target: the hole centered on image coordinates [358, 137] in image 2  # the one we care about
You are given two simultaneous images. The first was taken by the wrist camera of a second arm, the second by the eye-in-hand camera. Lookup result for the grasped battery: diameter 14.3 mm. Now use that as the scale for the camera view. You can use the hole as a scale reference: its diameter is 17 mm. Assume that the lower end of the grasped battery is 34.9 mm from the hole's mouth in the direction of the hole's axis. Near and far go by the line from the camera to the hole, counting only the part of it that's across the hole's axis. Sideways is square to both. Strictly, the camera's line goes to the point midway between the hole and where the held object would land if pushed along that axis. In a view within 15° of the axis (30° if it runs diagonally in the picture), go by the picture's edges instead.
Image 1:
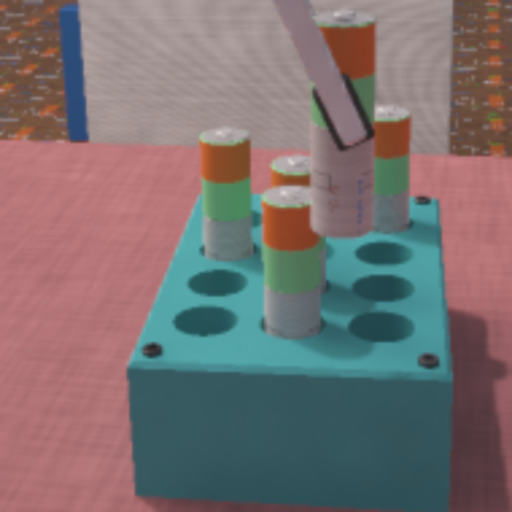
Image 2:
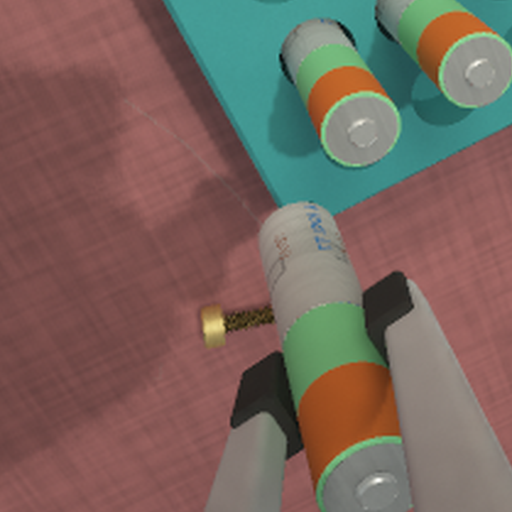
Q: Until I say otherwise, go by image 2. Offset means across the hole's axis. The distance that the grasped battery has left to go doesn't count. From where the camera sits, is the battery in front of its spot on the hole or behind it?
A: in front
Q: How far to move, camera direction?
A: 8.0 mm away from the camera.
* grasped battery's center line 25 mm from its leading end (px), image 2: (328, 335)
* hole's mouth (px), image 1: (381, 326)
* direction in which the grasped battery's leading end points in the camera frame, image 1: [0.03, 0.95, 0.32]
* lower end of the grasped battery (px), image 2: (297, 236)
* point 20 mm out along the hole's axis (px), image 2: (383, 183)
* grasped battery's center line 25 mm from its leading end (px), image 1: (342, 125)
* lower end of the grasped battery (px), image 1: (342, 227)
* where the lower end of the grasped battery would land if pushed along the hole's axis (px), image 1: (342, 361)
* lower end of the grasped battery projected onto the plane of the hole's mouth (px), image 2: (268, 143)
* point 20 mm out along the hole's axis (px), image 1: (382, 254)
